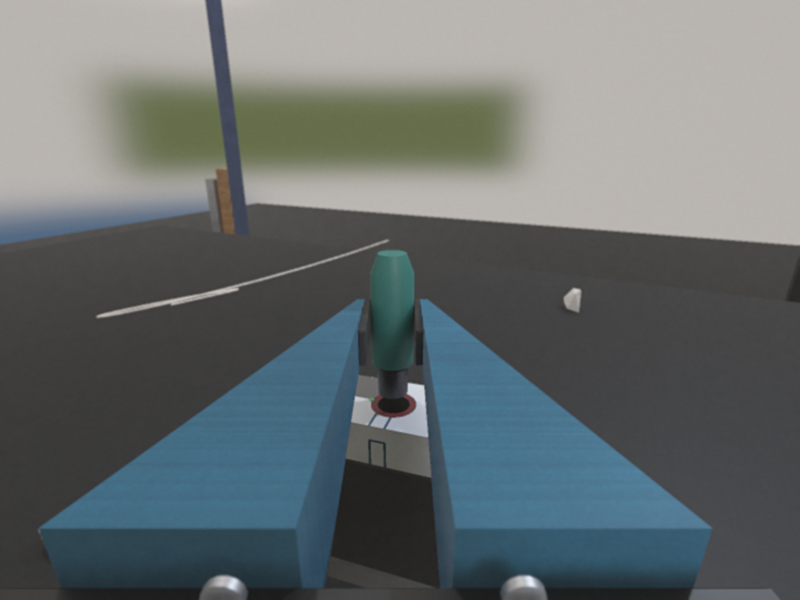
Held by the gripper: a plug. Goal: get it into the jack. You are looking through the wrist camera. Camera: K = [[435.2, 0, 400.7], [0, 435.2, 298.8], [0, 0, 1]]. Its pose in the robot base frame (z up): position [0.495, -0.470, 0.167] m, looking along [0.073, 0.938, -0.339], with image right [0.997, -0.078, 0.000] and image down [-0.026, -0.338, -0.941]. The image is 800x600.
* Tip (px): (392, 394)
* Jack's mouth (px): (393, 404)
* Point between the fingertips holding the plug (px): (392, 313)
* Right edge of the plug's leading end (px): (403, 394)
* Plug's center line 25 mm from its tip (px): (392, 333)
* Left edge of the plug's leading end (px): (382, 394)
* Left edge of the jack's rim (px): (377, 404)
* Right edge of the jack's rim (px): (409, 403)
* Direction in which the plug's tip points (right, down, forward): [0.00, 0.95, 0.31]
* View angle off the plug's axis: 59.4°
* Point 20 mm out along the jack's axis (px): (393, 356)
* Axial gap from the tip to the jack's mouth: 2.7 mm
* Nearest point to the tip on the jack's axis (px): (393, 398)
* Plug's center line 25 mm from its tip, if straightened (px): (392, 334)
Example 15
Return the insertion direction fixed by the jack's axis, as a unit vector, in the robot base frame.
[0.00, 0.00, -1.00]
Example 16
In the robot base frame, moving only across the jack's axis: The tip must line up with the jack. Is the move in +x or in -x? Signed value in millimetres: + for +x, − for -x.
0.2
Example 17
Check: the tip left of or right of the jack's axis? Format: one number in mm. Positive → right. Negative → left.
-0.3
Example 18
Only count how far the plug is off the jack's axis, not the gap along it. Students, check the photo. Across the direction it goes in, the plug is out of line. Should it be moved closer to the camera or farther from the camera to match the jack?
Closer
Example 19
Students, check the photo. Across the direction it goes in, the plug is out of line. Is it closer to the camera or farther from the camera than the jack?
Farther
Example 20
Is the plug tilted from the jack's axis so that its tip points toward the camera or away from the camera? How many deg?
Toward, 1.6°
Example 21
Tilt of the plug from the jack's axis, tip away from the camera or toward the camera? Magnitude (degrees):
Toward, 1.6°
